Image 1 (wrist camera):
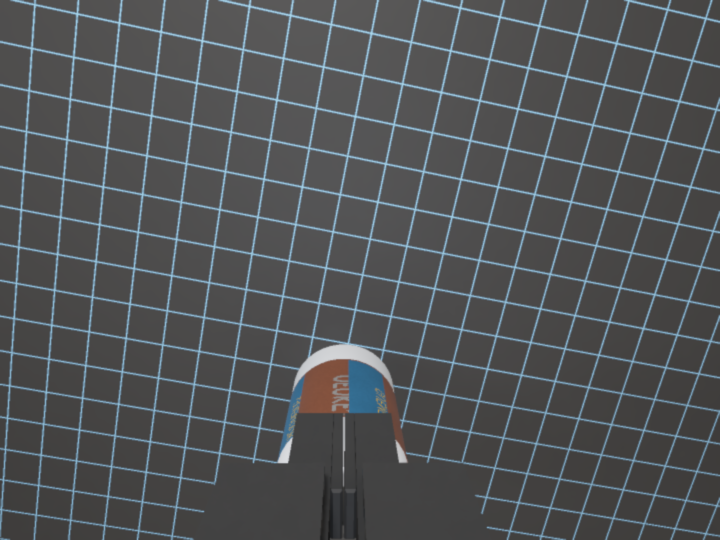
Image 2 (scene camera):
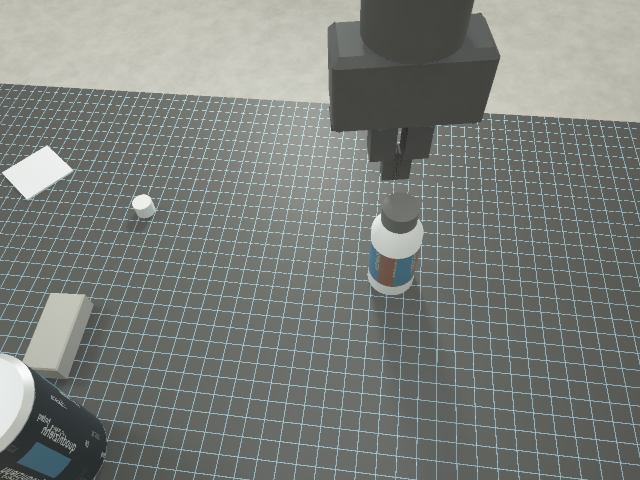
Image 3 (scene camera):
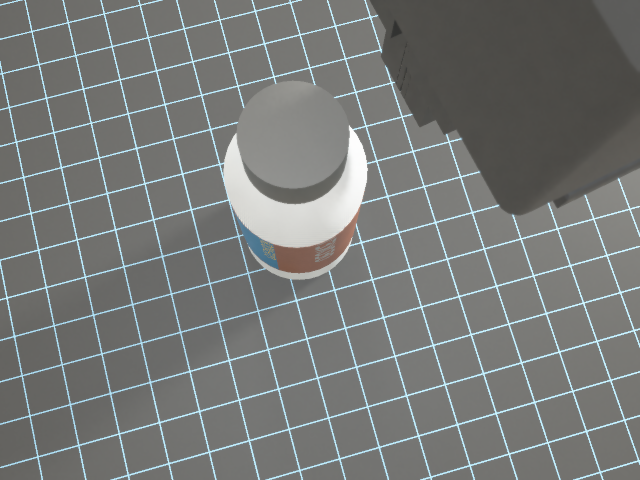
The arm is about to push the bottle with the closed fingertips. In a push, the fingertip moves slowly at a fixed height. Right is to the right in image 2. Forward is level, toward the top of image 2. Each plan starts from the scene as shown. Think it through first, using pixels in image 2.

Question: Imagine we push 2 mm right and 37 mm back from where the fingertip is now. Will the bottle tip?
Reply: Center of mass: (394, 247)
Path: (394, 175) to (401, 212)
The push is 95 mm up, and the edge of the base is 20 mm past the center of mass.
Tipping takes table friction over about 0.2, and most tables have more.
Answer: Yes

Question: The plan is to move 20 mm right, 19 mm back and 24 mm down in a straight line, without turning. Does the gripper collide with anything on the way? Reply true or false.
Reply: Path of the gripper's tip: (394, 175) to (418, 212)
Height above the table: 95 mm to 71 mm
After 25 mm, a finger hits the bottle at (399, 192).
Answer: true

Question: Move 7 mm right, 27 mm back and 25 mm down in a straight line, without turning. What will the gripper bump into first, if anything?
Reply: Path of the gripper's tip: (394, 175) to (402, 220)
Height above the table: 95 mm to 71 mm
After 19 mm, a finger hits the bottle at (399, 192).
Answer: The bottle

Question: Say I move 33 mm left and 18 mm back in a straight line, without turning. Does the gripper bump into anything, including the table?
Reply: Path of the gripper's tip: (394, 175) to (352, 193)
Height above the table: 95 mm to 95 mm
Nothing is in the way.
Answer: No.
